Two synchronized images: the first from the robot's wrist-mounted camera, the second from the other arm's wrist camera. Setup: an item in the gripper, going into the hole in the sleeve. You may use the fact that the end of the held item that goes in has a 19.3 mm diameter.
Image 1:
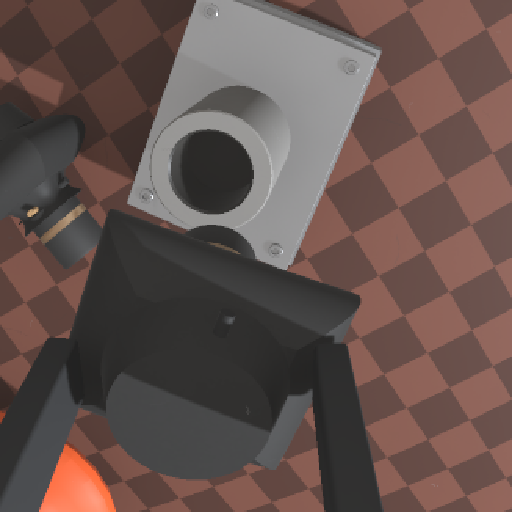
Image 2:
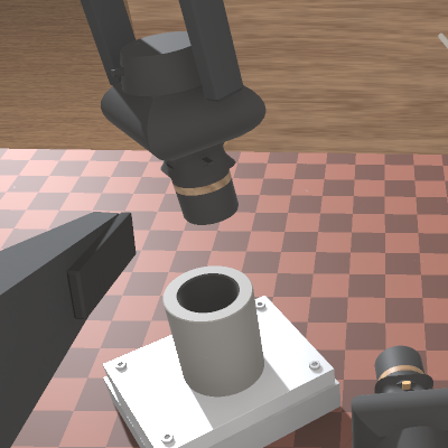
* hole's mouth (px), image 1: (209, 172)
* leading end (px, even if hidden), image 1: (213, 263)
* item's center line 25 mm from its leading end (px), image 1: (204, 318)
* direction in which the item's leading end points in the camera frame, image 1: [0.00, -0.20, 0.98]
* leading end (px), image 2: (211, 211)
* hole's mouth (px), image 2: (208, 292)
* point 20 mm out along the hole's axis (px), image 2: (198, 246)
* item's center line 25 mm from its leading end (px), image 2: (191, 143)
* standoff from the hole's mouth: 24 mm
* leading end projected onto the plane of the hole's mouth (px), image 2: (222, 267)
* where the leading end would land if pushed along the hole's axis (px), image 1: (234, 225)
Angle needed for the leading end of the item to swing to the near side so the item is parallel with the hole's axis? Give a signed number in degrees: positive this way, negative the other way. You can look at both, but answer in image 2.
-7
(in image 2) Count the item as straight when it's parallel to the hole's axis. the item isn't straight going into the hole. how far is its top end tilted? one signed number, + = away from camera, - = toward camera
+7°
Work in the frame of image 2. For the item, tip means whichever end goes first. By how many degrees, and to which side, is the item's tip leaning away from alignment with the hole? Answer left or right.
5 degrees, right
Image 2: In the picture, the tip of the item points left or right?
right
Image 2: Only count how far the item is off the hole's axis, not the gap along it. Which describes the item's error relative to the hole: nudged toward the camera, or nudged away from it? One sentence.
It's nudged away from the camera.
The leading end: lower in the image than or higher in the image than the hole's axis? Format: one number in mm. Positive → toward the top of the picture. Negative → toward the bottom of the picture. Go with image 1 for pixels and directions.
-14
